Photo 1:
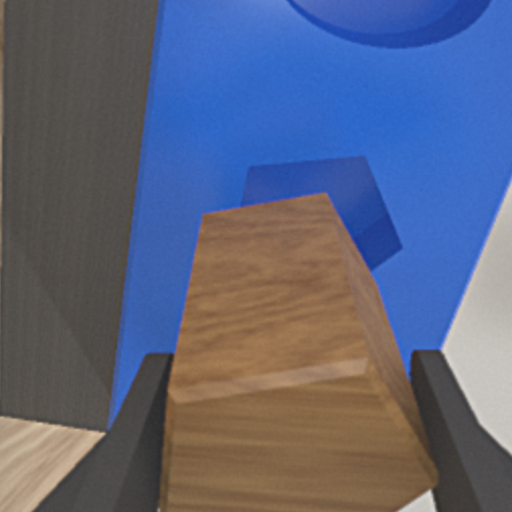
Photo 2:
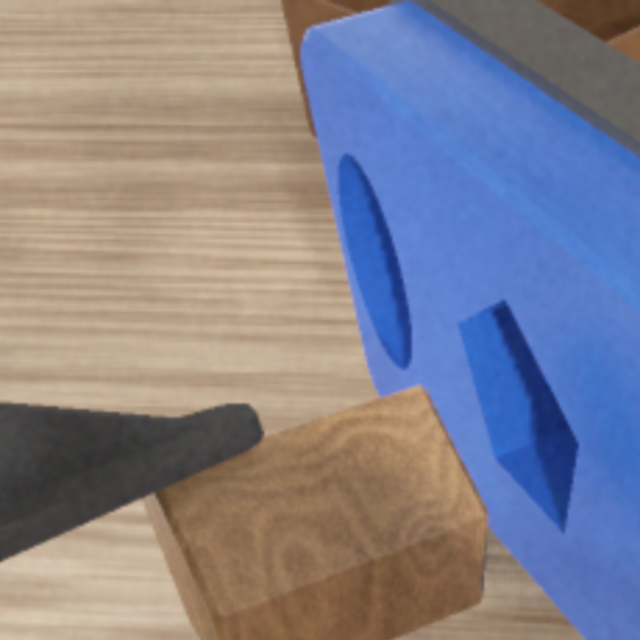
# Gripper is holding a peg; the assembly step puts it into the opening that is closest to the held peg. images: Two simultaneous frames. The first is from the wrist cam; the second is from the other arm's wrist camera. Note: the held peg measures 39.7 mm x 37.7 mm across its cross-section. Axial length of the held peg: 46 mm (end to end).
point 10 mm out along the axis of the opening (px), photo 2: (467, 434)
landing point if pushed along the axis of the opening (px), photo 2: (527, 454)
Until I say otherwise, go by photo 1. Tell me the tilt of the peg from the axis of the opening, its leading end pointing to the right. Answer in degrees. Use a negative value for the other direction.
-2.6
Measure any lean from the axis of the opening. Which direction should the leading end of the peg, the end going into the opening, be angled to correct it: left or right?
right
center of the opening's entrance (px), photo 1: (313, 231)
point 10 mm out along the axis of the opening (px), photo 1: (315, 253)
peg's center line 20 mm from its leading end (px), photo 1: (282, 337)
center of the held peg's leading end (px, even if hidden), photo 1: (278, 270)
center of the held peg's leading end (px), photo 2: (443, 489)
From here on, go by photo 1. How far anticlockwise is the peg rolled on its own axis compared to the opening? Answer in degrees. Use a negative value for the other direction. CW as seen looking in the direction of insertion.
4.0
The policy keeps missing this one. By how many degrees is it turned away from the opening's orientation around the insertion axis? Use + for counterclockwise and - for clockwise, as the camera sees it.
4.0°
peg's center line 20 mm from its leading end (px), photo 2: (336, 528)
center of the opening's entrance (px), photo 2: (518, 413)
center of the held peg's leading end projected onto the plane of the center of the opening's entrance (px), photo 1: (279, 230)
